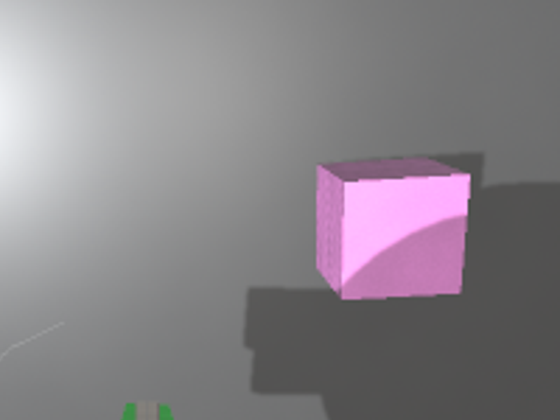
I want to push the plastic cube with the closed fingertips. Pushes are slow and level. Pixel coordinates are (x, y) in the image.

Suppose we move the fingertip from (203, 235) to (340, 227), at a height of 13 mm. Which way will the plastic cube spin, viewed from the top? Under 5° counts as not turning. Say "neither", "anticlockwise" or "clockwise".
neither
